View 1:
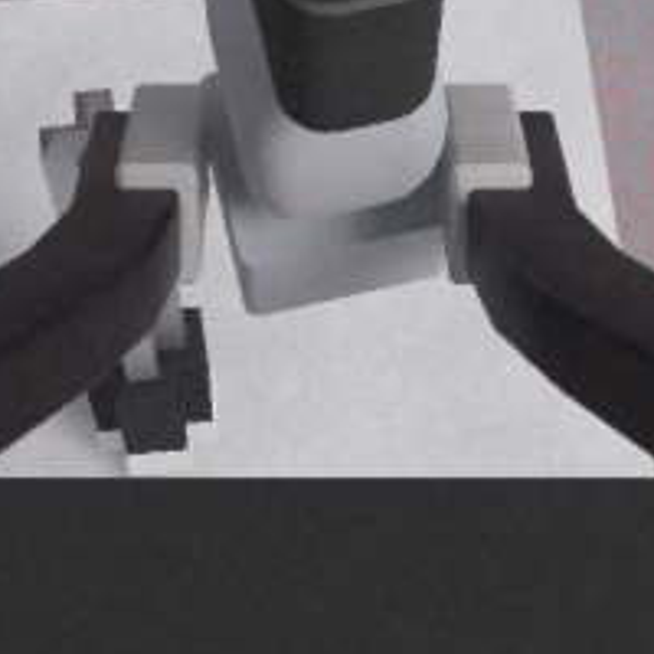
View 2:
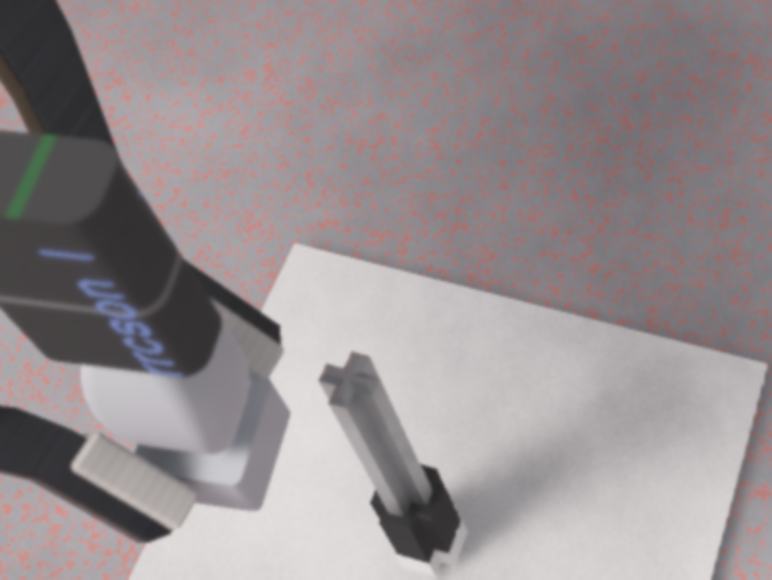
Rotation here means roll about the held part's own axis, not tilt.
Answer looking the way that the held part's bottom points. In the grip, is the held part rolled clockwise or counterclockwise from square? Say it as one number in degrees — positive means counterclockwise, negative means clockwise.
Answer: 13.5
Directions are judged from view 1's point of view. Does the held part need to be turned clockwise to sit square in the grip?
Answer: yes
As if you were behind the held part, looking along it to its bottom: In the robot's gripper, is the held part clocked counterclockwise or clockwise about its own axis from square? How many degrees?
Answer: 13.5° counterclockwise
